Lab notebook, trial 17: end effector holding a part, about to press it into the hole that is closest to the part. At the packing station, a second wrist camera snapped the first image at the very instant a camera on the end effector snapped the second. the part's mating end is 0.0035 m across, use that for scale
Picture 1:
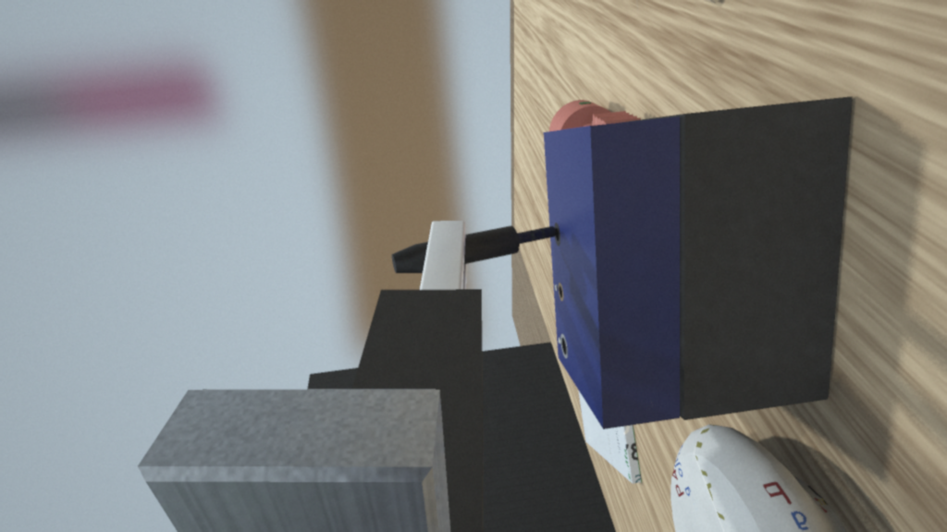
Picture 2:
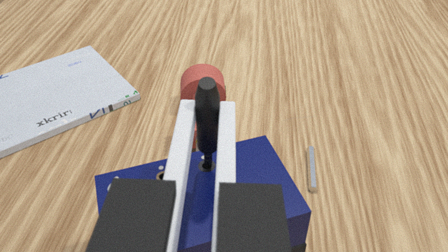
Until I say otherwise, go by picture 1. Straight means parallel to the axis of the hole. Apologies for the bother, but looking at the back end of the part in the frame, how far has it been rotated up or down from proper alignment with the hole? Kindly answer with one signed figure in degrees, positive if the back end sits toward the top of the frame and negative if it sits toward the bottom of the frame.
-4°
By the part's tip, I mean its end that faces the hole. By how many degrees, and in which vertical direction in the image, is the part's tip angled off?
4° up
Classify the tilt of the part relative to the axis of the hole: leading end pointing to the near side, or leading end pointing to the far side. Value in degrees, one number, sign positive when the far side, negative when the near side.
+13
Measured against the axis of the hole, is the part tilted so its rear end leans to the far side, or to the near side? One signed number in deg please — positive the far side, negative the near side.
-13
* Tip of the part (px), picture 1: [554, 231]
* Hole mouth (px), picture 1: [557, 234]
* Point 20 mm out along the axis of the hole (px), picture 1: [493, 241]
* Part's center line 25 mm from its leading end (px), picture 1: [479, 246]
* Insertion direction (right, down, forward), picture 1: [0.99, -0.12, 0.07]
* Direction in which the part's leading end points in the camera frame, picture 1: [0.94, -0.20, 0.28]
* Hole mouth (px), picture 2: [206, 165]
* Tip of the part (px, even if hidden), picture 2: [208, 162]
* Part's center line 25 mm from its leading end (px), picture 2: [207, 129]
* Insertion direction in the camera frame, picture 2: [0.01, 0.76, 0.65]
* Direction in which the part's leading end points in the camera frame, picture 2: [-0.03, 0.59, 0.81]
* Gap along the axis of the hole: 0.6 mm
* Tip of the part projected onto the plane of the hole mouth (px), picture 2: [208, 163]
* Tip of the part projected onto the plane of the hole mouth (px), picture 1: [556, 230]
